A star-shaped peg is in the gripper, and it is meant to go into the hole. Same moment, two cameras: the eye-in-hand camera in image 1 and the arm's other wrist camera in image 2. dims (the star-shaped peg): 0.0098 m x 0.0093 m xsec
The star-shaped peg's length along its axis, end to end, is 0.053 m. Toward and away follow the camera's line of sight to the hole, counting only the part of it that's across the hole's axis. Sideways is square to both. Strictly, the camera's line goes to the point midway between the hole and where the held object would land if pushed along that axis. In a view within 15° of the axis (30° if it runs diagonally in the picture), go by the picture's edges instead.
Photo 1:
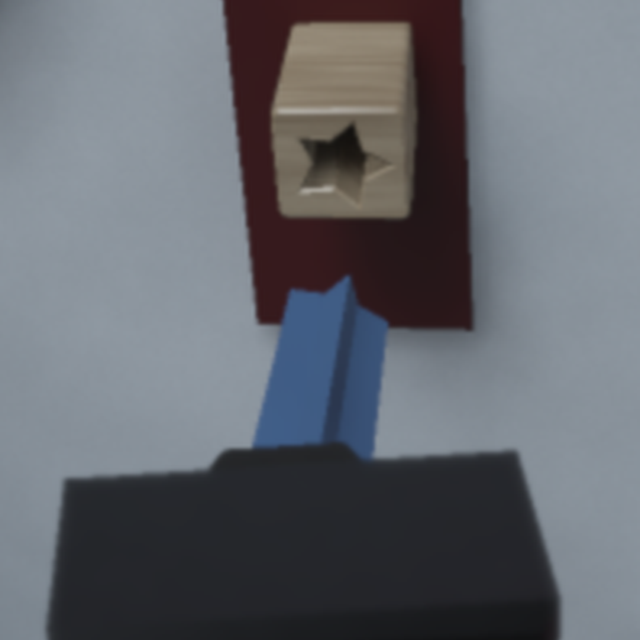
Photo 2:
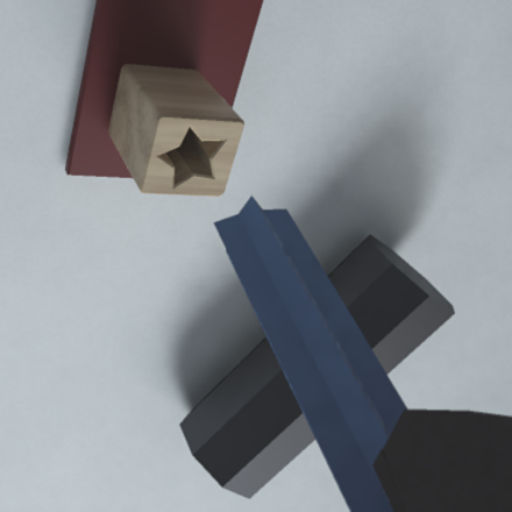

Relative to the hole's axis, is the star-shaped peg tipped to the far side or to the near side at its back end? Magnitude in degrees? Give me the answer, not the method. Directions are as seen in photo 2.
6.1° to the far side

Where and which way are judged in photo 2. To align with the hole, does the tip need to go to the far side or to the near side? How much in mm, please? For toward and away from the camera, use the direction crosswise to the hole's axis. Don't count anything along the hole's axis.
3 mm to the far side

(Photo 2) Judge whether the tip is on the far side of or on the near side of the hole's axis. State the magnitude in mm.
3 mm to the near side

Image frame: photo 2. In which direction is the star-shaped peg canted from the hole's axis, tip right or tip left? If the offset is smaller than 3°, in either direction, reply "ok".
Right

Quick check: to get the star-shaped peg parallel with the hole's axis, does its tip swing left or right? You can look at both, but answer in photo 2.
Left

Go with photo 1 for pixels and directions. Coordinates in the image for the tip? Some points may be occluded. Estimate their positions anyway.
(335, 316)

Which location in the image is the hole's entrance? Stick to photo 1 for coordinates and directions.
(340, 165)

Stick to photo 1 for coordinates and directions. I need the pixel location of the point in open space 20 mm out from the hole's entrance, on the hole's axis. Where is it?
(324, 275)

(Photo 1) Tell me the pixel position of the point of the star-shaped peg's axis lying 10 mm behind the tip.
(325, 373)

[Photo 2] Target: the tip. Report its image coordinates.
(247, 221)

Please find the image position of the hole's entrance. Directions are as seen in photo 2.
(192, 158)

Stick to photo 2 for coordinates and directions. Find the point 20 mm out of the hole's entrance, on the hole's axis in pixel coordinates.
(241, 227)

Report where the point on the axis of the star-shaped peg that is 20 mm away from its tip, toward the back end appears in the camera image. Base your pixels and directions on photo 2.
(311, 341)

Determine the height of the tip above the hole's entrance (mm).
23

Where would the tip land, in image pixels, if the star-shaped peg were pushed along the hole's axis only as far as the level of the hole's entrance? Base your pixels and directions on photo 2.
(189, 142)

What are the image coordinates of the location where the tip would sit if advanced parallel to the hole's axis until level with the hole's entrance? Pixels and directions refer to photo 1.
(352, 186)

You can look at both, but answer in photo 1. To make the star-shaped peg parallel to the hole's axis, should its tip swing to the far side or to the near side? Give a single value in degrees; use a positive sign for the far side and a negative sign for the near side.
-8.5

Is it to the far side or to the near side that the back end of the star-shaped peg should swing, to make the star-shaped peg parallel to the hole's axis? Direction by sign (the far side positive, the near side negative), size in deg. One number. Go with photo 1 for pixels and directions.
8.5
